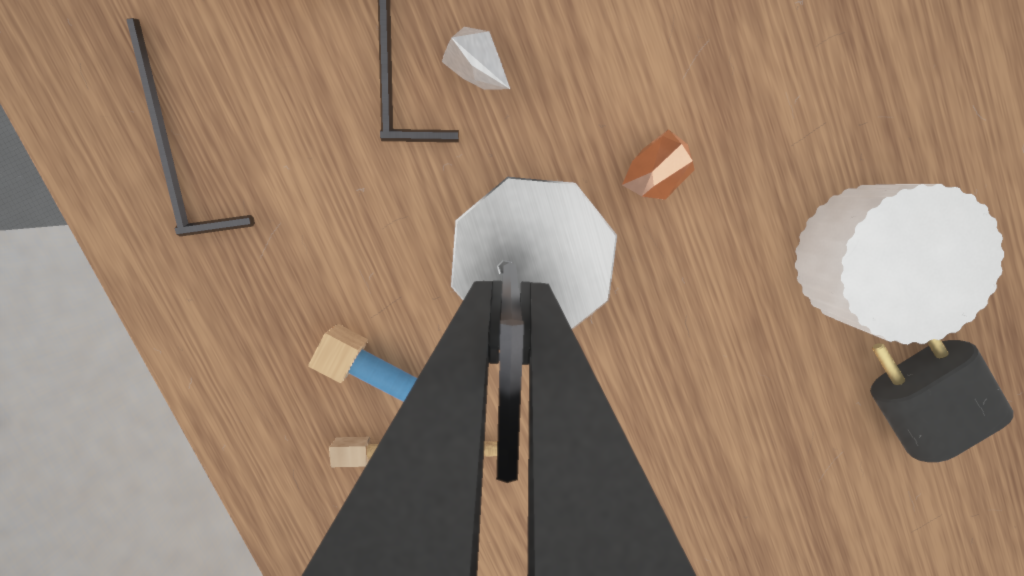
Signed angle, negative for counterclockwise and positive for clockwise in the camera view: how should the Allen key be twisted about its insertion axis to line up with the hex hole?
-19.0°
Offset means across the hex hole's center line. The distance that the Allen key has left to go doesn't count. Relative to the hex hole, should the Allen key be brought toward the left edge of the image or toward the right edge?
It should be brought toward the left edge.
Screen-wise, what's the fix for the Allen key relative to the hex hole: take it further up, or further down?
Take it further down on the screen.
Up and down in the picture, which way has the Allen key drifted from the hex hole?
Up
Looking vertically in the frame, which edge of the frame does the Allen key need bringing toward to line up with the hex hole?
The bottom edge
